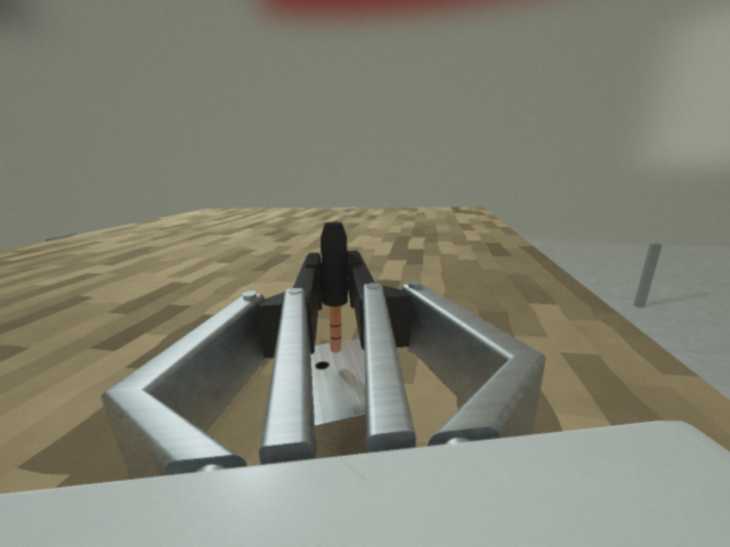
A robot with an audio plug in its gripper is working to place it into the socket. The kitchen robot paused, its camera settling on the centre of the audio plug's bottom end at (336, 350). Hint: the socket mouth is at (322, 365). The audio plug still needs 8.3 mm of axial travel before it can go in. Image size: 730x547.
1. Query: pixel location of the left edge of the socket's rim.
(316, 366)
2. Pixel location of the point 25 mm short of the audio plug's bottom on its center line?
(335, 310)
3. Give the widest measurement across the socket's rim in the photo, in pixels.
12
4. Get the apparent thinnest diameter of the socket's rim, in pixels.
7
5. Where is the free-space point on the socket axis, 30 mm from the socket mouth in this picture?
(318, 317)
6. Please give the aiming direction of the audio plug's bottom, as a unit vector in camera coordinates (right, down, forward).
[-0.01, 0.95, 0.32]
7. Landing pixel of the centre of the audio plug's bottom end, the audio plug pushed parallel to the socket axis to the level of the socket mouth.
(336, 363)
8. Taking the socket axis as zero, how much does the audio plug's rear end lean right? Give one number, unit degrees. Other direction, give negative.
+2
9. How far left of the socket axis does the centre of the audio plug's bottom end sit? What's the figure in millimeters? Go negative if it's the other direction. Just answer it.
-8.3
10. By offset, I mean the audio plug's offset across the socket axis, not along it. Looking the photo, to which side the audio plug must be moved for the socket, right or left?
Left
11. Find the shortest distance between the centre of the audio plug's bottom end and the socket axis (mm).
8.3
